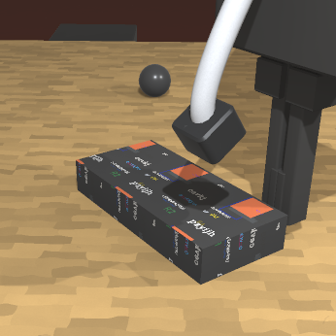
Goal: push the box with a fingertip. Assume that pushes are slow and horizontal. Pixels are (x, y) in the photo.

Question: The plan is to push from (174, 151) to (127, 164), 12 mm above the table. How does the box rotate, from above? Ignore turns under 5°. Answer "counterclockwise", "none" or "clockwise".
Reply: counterclockwise

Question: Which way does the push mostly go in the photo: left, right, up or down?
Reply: left
